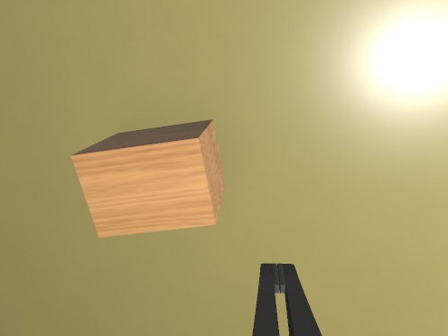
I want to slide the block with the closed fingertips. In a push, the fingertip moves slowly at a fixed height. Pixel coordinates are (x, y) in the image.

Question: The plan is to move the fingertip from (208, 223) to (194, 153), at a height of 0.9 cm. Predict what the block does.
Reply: It slides, and turns counterclockwise by about 35° (seen from above).

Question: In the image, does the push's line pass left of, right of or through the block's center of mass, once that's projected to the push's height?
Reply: Right of it
